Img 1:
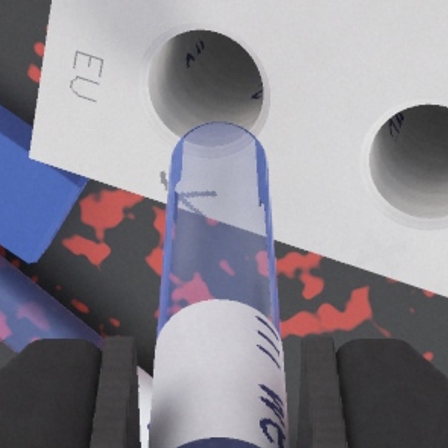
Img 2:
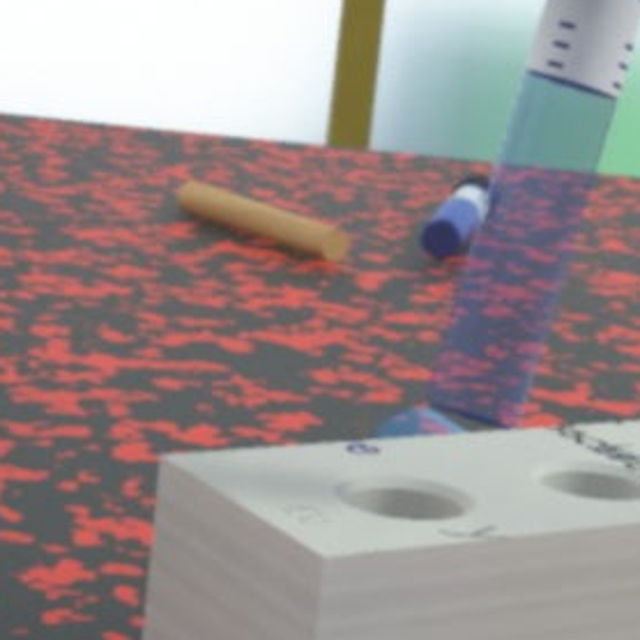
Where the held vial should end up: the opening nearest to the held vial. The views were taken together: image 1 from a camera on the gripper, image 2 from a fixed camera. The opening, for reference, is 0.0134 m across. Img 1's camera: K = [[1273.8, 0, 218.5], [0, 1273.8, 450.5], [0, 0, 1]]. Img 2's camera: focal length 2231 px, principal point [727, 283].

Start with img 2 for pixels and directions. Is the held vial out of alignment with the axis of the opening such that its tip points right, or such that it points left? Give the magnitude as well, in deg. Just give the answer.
left, 10°
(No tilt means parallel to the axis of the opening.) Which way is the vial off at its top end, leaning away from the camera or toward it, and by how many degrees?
Away from the camera, 10°
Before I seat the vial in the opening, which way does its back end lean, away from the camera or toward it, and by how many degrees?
Away from the camera, by 10 degrees.
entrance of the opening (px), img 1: [203, 92]
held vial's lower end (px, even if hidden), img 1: [218, 165]
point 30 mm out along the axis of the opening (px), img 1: [121, 205]
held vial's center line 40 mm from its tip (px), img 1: [218, 370]
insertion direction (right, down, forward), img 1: [0.24, -0.57, 0.78]
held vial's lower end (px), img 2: [470, 416]
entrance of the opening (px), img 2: [405, 497]
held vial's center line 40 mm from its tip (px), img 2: [577, 64]
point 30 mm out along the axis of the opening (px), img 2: [437, 228]
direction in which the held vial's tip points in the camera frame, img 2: [-0.29, 0.96, -0.01]
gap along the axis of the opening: 9.8 mm
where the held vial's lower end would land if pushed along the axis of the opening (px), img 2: [459, 502]
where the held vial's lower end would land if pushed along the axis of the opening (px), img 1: [240, 131]
